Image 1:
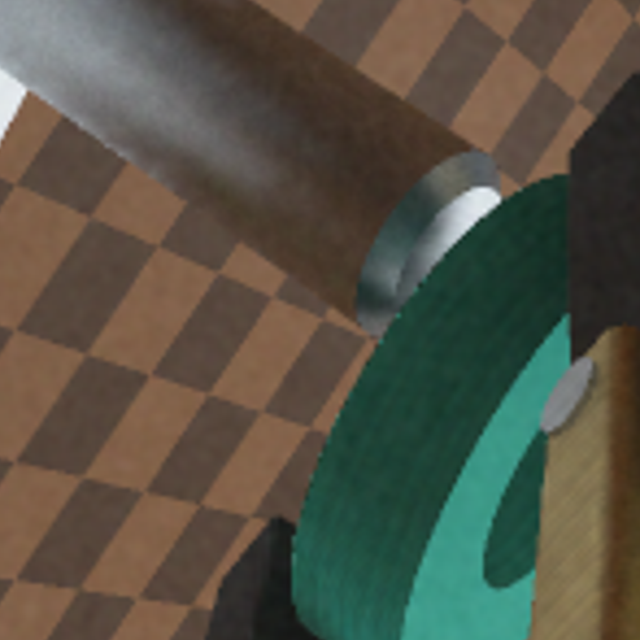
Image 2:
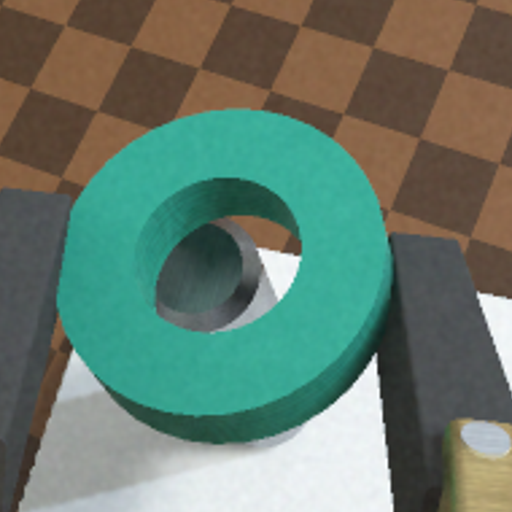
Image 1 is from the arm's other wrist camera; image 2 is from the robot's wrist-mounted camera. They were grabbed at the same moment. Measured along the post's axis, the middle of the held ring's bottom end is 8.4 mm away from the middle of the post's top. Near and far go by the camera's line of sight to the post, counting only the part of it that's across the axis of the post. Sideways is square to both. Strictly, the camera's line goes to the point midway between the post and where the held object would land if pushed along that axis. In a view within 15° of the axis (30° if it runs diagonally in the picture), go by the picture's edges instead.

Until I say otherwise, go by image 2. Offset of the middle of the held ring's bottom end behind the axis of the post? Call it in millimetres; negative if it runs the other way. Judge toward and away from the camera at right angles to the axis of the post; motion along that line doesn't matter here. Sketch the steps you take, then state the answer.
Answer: Image 2: leading end at [233, 288], post at [194, 266]
Image 1: leading end at [455, 405], post at [449, 258]
Let g be the gap along the axis, d the offset away from image 2's camera, and s the offset to the right in image 2
s ≈ 3.1 mm
In image 2 it looks -4.4 mm out along the axis: 0.41 g + 0.91 d - 0.02 s = -4.4
In image 1 it looks 6.4 mm out along the axis: 0.9 g + 0.26 d + 0.34 s = 6.4
Solving: g = 8.4 mm, d = -8.6 mm
Final answer: -8.6
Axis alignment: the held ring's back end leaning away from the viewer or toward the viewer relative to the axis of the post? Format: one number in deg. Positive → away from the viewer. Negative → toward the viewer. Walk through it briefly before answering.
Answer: Leading end at [233, 288]
10 mm back along its center line: [215, 250]
If it were straight, that would be at [218, 256]
The difference has a component of 7.6 px away from the viewer
At about 8.24 px/mm, that's 7.6 / 8.24 = 0.9 mm
Its back end leans asin(0.9 / 10) = 5° that way, so its leading end points toward the viewer
Final answer: +5
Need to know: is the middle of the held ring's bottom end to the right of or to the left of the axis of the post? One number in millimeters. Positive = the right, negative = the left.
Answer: +3.1
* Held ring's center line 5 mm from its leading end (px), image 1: [511, 439]
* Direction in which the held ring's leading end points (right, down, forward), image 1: [-0.81, -0.44, 0.38]
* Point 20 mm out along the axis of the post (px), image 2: [160, 203]
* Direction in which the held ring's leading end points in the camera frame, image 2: [0.20, 0.53, 0.82]
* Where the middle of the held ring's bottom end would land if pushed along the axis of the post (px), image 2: [245, 311]
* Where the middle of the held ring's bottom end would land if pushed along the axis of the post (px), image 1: [371, 344]
